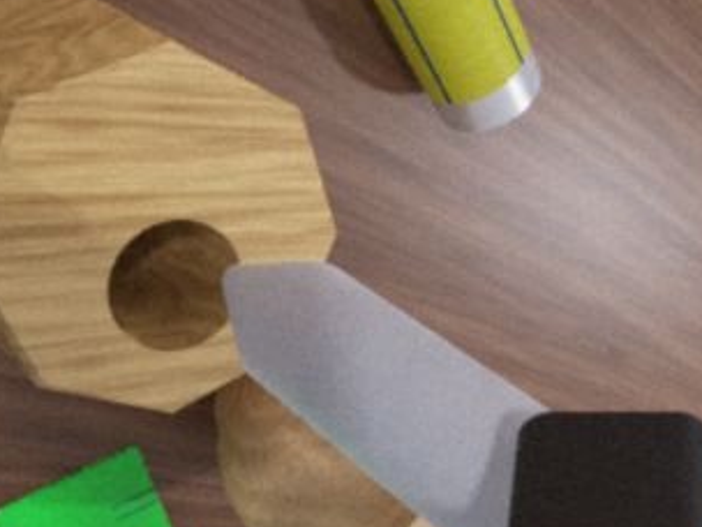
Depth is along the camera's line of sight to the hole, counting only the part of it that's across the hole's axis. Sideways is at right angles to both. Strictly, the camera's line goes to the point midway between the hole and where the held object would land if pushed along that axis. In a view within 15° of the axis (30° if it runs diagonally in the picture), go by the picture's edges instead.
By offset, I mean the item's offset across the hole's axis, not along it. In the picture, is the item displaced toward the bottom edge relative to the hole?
No
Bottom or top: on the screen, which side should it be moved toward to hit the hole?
bottom
